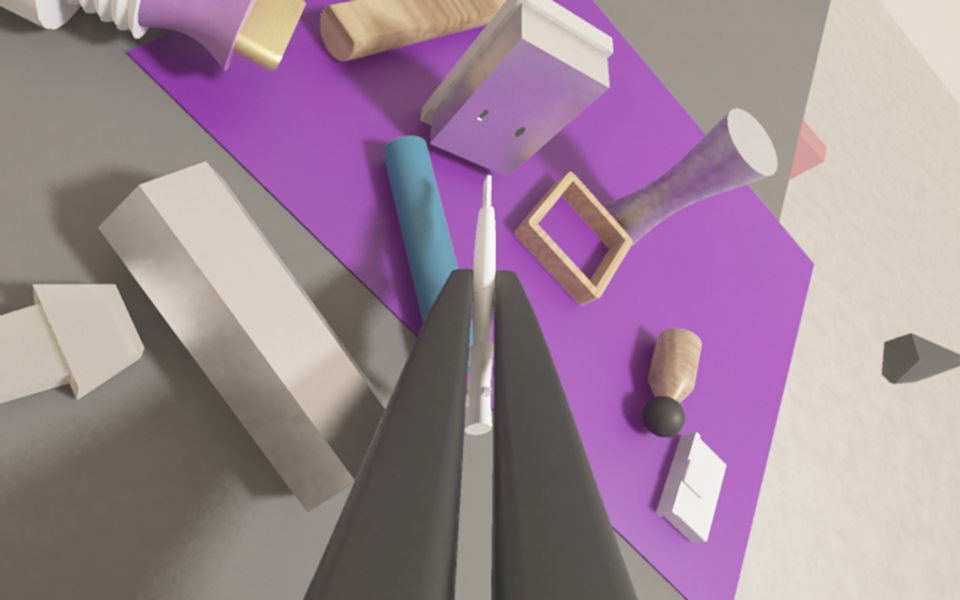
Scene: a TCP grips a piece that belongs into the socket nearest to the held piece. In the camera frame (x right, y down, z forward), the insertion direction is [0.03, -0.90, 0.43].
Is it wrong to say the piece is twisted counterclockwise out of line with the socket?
No

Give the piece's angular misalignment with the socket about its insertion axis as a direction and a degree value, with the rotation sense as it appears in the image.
anticlockwise 16 deg

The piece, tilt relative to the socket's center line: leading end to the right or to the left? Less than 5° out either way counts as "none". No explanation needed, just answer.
none

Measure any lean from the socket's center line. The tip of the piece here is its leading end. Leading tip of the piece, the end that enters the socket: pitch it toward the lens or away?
Toward the lens

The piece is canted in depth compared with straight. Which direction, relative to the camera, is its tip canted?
Away from the camera

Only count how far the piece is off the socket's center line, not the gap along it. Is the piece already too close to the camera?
Yes

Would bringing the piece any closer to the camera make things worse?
Yes

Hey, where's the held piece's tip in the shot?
(487, 179)

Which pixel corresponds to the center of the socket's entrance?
(483, 115)

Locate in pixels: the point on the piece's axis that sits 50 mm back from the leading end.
(481, 337)

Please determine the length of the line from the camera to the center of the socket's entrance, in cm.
19.8 cm

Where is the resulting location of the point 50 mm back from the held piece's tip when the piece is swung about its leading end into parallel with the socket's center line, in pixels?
(482, 340)

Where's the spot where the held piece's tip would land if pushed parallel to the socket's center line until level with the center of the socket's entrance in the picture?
(489, 107)

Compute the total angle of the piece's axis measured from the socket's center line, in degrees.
3°
